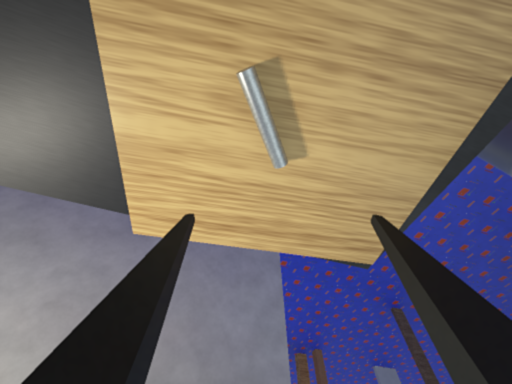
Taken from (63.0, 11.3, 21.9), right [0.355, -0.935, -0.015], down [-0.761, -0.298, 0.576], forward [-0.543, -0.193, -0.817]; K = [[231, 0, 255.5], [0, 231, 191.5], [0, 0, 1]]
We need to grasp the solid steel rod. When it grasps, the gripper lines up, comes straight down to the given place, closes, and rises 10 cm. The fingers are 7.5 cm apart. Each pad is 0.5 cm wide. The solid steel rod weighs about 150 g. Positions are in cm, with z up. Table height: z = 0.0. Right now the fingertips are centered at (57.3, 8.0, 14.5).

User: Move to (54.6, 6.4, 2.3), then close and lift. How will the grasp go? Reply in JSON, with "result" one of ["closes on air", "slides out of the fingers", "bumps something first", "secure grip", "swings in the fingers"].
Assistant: {"result": "closes on air"}

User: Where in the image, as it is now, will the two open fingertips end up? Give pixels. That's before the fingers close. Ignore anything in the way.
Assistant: (235, 155) and (316, 155)

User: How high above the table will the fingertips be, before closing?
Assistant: 2.3 cm
